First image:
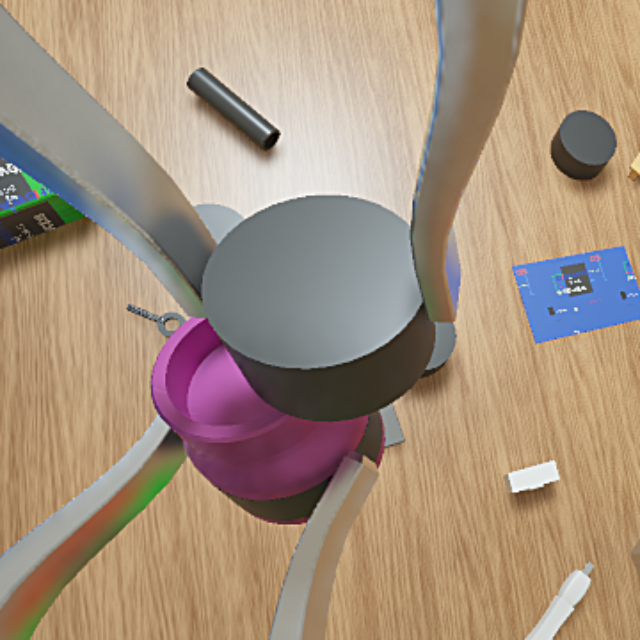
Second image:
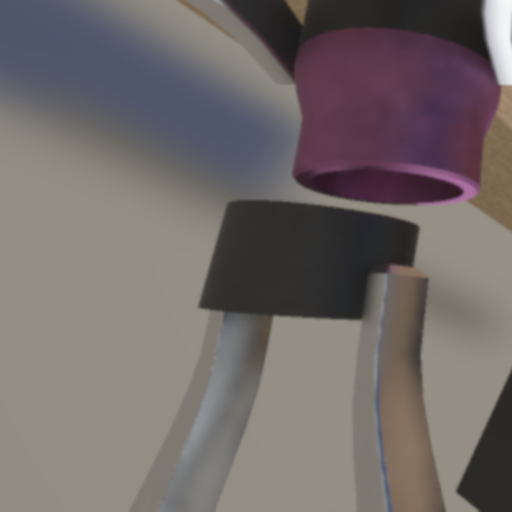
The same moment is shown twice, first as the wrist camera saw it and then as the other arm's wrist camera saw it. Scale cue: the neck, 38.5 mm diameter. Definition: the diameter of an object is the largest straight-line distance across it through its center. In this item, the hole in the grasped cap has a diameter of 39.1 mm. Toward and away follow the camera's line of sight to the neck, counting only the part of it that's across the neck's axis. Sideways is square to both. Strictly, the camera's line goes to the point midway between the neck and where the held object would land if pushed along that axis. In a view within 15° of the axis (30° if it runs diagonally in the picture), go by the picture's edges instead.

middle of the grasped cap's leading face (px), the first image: (339, 336)
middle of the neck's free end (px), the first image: (239, 361)
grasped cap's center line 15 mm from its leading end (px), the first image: (325, 295)
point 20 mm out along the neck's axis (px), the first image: (198, 309)
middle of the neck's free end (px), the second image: (390, 188)
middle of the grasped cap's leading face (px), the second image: (329, 216)
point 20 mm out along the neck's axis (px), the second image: (377, 283)
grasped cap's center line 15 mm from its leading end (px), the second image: (314, 281)
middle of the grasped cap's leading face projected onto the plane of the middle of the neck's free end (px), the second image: (331, 201)
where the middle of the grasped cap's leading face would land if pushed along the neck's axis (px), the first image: (344, 345)

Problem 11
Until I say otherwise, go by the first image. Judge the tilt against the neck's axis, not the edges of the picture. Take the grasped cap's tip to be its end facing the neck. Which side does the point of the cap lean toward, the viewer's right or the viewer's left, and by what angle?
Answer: The viewer's left, 4°

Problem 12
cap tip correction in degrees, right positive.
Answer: 4

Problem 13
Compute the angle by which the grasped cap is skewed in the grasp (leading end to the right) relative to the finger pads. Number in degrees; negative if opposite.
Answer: -5

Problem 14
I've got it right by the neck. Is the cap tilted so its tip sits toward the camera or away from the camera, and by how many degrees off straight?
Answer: Tip away from the camera, 3°

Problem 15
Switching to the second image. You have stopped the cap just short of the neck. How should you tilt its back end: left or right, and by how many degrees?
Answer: Right, 3°
